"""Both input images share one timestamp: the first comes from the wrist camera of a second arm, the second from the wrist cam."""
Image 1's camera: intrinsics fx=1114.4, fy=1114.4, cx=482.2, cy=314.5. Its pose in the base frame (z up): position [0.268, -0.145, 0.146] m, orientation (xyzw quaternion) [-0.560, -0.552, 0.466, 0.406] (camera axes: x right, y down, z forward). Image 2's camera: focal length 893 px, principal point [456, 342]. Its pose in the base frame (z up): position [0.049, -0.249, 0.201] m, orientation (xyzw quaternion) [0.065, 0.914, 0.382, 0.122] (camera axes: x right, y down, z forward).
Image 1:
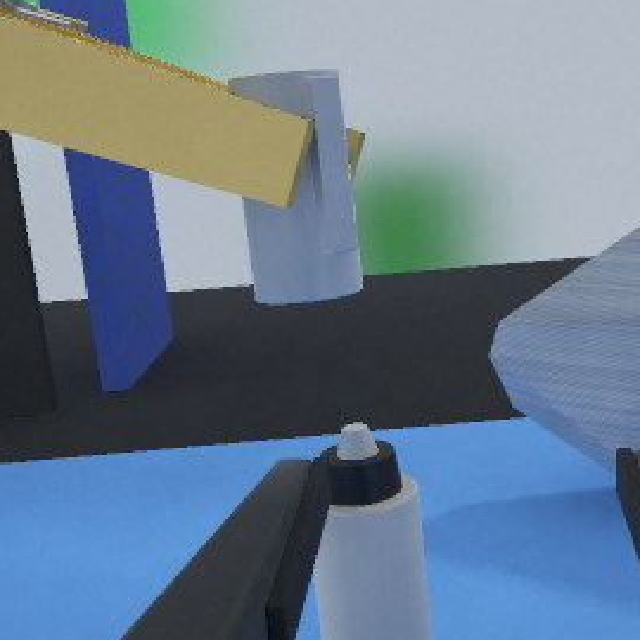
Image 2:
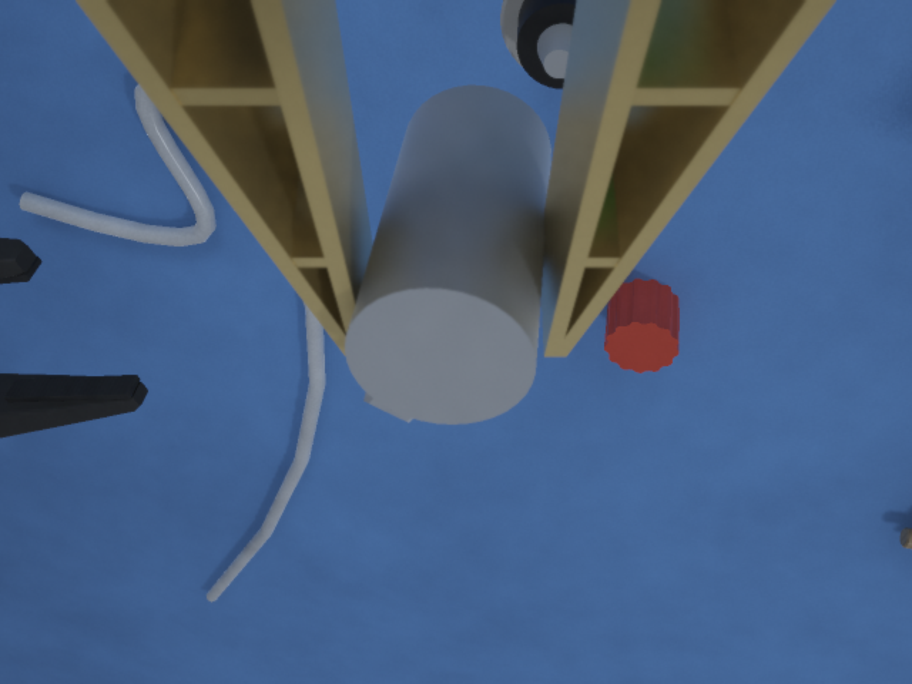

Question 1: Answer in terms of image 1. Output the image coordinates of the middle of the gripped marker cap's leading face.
[309, 294]
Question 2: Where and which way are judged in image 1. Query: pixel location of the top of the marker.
[354, 427]
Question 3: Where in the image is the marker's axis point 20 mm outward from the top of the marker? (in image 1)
[343, 325]
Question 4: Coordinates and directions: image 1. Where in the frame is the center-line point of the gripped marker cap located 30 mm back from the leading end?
[288, 123]
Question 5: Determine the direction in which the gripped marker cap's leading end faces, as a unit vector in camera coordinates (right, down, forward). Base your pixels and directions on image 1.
[0.09, 0.98, 0.17]
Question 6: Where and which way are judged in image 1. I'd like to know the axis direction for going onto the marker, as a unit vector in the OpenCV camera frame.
[0.07, 0.97, 0.24]
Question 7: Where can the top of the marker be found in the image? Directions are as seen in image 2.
[559, 64]
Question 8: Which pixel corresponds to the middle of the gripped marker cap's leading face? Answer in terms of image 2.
[477, 151]
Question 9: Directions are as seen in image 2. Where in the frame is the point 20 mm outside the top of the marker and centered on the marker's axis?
[545, 138]
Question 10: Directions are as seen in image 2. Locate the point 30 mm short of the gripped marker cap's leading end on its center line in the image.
[449, 306]
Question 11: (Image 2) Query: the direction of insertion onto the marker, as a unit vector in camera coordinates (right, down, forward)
[0.17, -0.71, 0.68]
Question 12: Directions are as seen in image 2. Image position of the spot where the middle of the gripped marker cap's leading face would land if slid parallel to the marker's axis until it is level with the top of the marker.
[506, 45]
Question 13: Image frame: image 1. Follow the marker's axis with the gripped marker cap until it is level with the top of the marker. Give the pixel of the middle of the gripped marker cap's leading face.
[326, 442]
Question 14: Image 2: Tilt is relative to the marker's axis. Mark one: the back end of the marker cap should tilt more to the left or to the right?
left
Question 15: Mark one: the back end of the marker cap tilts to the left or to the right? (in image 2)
right
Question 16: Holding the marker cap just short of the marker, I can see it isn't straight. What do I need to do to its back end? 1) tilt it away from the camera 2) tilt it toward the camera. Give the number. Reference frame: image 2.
1
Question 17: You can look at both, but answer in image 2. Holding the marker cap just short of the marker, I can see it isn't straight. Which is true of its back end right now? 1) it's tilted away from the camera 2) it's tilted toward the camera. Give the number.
2
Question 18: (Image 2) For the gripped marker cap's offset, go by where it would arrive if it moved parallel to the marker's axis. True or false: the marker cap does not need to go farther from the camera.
False
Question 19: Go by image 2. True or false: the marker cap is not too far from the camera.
True
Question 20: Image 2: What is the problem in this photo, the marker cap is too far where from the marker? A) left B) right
A
